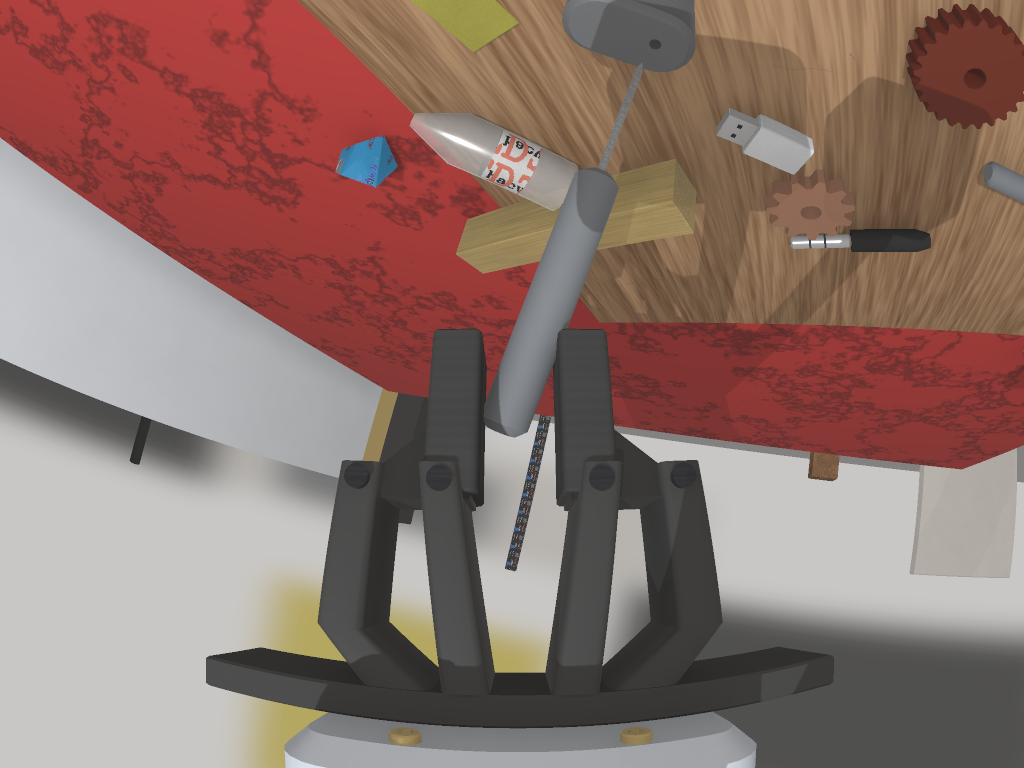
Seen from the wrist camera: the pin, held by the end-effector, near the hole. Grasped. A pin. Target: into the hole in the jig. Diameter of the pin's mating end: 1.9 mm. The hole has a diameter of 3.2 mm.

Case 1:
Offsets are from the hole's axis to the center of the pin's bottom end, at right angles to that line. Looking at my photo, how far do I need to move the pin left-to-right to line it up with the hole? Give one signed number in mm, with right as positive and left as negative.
+2.8 mm

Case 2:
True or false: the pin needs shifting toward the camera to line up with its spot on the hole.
True

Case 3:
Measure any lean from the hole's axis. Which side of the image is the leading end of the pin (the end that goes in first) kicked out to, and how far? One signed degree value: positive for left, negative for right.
-10°

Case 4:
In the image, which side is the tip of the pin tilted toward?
Right

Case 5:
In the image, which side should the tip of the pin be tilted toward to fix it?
Left

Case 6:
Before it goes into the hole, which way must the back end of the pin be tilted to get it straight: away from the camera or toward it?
The back end must be tilted 13° toward the camera.

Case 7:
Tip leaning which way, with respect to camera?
Toward the camera.

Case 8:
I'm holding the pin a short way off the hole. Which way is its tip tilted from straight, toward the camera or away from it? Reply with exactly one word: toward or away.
toward
